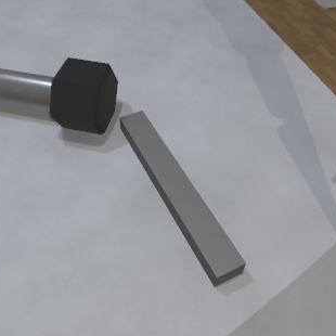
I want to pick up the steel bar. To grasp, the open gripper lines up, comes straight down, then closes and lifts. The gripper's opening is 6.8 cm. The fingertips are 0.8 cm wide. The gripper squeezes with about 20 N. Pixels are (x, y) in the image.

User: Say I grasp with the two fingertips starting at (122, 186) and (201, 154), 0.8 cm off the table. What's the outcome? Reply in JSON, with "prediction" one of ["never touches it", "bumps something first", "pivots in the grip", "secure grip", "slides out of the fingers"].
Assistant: {"prediction": "secure grip"}
